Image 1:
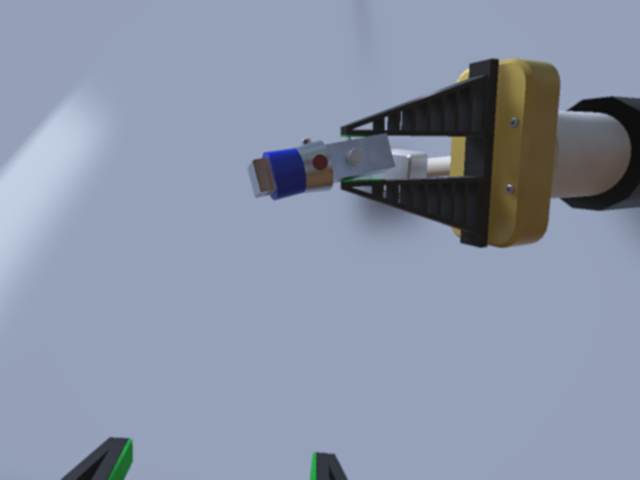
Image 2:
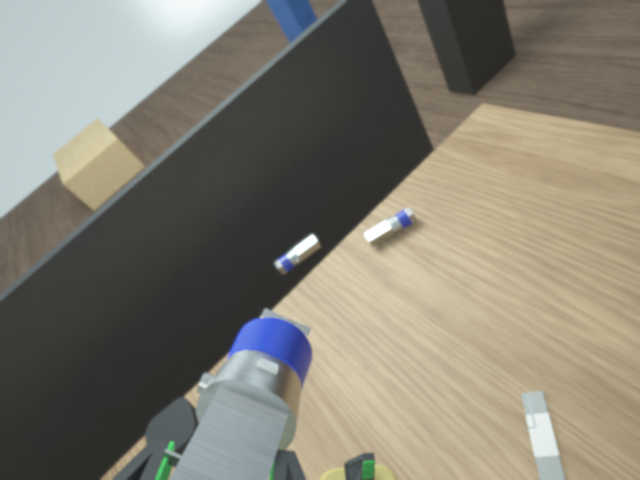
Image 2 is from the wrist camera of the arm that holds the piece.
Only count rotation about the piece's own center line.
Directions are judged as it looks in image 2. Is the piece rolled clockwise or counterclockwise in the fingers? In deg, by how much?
clockwise, 15 degrees
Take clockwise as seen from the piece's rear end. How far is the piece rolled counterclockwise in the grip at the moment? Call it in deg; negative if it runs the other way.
-15
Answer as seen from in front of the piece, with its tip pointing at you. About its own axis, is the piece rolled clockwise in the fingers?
no
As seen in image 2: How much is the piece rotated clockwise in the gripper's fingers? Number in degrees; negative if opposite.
15
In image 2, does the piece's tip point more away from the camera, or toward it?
away
